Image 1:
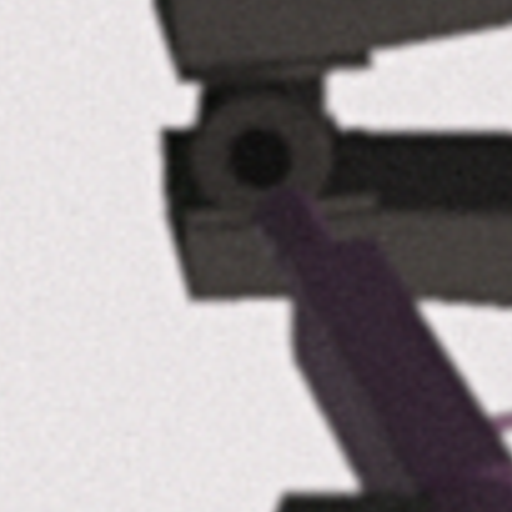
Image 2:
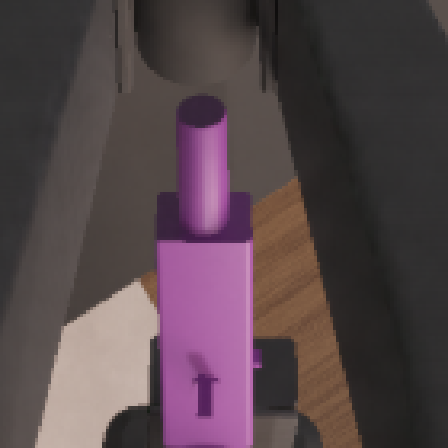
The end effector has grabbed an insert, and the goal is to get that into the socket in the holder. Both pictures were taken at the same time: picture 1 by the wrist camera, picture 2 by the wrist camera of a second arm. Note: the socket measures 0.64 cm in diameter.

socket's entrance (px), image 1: (259, 158)
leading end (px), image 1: (284, 215)
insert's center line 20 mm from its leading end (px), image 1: (351, 330)
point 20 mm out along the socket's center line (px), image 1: (251, 264)
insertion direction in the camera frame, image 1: [-0.05, -0.52, 0.85]
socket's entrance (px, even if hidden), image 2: (195, 36)
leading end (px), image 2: (201, 110)
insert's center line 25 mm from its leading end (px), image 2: (205, 281)
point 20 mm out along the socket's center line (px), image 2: (195, 142)
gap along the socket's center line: 10 mm
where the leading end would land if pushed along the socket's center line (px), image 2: (201, 56)
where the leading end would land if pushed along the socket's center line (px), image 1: (286, 164)

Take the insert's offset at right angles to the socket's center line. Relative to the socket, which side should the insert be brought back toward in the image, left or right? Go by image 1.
Left

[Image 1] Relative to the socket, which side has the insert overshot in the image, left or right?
Right

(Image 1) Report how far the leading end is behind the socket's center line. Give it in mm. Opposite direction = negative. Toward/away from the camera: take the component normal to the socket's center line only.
0

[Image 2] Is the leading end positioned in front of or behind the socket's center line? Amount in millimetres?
2 mm in front

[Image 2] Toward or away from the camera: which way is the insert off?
Toward the camera
